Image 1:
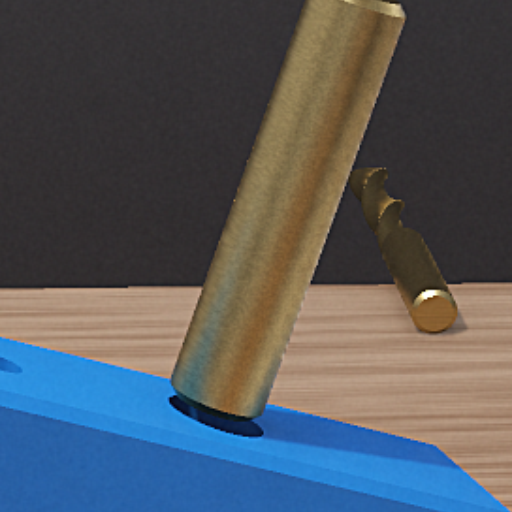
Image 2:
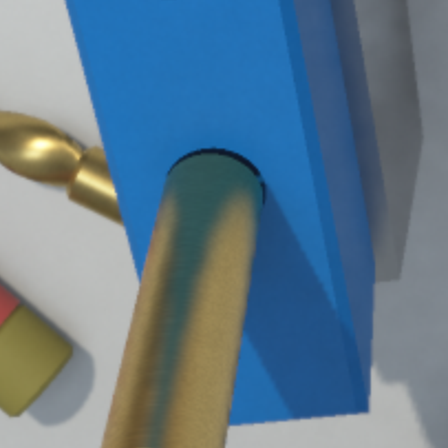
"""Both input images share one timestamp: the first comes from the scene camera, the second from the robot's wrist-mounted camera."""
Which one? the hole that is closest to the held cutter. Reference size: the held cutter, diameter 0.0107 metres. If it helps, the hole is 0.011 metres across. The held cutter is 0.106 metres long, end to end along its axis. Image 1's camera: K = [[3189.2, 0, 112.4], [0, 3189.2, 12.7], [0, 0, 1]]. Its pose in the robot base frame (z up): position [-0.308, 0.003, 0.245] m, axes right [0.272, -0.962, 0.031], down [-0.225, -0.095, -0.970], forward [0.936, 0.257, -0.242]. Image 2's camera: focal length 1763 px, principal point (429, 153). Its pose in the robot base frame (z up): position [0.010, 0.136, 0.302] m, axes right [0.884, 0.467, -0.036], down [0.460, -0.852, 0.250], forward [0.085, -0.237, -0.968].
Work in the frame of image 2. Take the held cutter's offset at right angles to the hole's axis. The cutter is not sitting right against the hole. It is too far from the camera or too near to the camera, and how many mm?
Too near to the camera, by 0.7 mm.
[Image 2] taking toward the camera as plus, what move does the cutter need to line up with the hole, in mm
-0.7 mm
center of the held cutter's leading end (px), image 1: (213, 405)
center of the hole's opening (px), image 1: (215, 416)
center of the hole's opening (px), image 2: (215, 190)
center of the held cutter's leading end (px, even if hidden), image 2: (214, 190)
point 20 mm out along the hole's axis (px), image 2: (195, 305)
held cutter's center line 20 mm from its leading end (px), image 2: (191, 304)
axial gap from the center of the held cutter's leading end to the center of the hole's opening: 1.1 mm
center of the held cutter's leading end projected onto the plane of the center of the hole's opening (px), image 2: (215, 185)
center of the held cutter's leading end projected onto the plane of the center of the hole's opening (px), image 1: (209, 414)
